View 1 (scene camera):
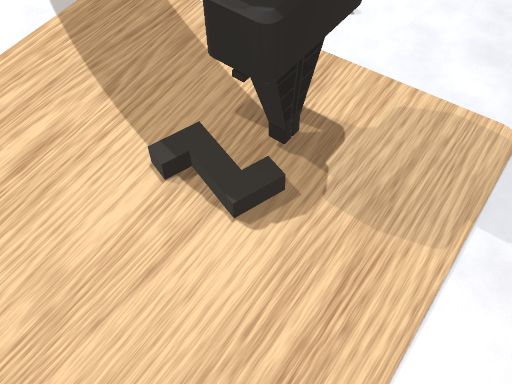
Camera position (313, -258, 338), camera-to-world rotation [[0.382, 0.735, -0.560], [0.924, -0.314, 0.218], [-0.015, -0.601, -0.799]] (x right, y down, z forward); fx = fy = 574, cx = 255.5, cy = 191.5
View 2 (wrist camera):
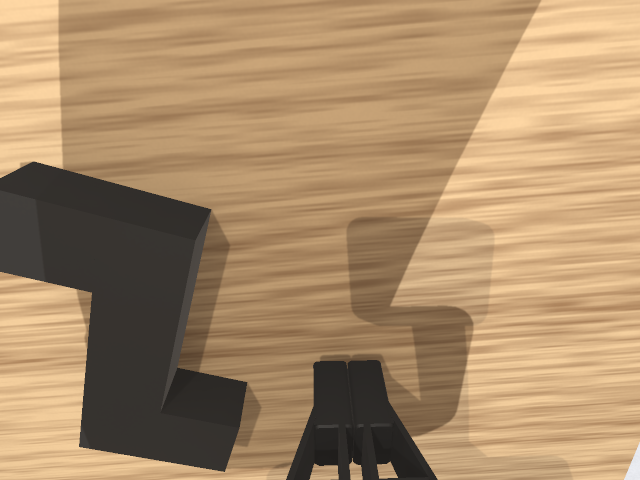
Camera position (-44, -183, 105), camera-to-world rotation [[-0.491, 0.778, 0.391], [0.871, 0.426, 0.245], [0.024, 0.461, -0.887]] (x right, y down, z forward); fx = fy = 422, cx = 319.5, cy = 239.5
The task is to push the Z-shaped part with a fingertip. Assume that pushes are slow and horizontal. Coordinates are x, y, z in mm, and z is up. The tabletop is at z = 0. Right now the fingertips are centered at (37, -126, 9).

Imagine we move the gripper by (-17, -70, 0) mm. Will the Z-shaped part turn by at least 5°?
Yes

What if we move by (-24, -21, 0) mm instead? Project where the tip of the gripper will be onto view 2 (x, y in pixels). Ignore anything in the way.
(325, 294)
